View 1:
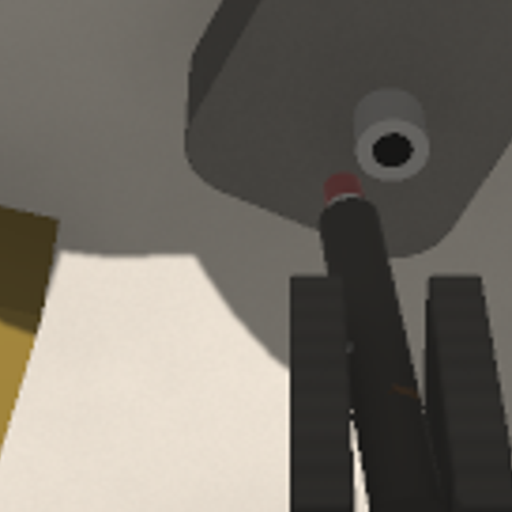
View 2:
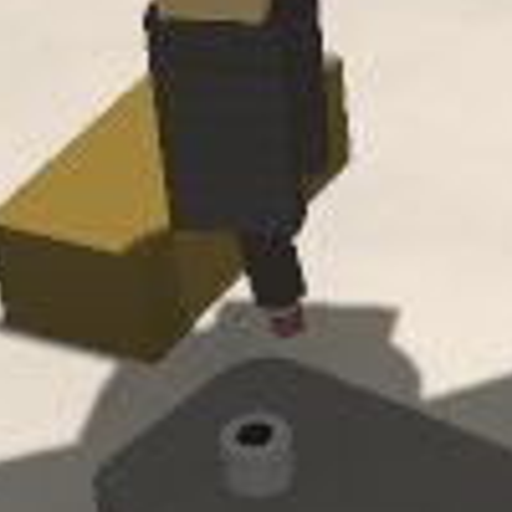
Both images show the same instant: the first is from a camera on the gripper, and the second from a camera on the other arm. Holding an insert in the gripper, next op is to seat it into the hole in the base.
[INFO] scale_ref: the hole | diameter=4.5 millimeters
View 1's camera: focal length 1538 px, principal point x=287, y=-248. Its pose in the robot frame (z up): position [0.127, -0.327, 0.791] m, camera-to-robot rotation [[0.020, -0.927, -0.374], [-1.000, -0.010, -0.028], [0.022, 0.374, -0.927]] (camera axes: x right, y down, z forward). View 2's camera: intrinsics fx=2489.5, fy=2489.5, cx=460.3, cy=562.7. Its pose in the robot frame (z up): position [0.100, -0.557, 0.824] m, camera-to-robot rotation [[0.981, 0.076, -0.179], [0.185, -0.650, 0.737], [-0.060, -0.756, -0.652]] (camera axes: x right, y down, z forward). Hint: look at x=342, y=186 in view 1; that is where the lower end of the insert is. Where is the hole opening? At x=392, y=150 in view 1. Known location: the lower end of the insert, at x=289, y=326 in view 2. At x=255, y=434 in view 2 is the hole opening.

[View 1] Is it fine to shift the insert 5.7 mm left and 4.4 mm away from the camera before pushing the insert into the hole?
No. That move goes the wrong way. Swing the insert's tail end 5° left and 6° towards the camera, pivoting on its tip. Shift the insert 5.7 mm right and 4.4 mm away from the camera. Then slide it straight in.
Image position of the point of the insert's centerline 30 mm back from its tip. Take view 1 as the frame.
x=393, y=439
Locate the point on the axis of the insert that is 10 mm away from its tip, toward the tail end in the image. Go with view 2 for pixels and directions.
x=270, y=256
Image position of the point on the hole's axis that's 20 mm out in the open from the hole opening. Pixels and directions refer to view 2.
x=234, y=288
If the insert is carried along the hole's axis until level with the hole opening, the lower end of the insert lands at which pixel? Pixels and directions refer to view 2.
x=299, y=403
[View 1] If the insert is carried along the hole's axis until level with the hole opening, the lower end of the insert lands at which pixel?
x=336, y=122
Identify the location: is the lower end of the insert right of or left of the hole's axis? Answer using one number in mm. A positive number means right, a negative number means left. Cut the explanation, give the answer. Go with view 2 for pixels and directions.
+5.4
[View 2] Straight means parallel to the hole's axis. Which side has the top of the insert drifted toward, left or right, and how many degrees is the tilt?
Left, 6°
